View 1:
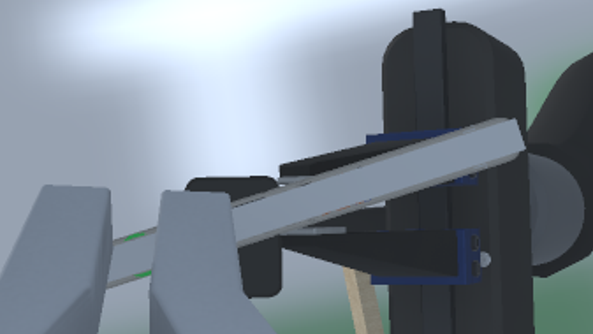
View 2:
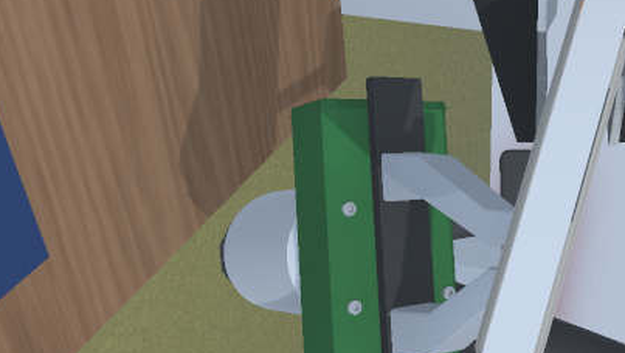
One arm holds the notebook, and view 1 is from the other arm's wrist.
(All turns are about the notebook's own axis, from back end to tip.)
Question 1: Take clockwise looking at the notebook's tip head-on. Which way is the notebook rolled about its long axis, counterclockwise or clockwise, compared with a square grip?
Counterclockwise
